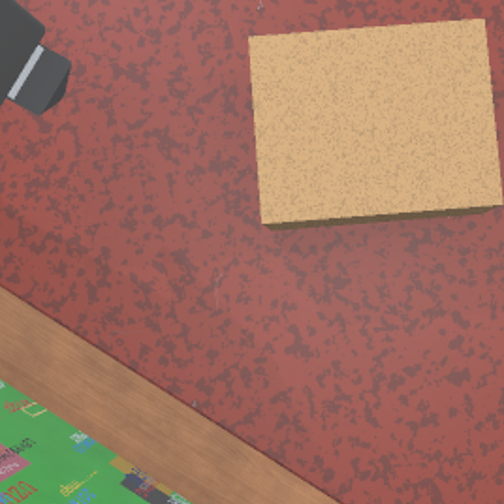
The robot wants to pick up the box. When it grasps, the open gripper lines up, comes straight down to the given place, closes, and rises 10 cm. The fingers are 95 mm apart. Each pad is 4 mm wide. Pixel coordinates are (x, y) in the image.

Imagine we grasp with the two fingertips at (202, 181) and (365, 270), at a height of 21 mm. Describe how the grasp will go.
It slips out as the fingers close.
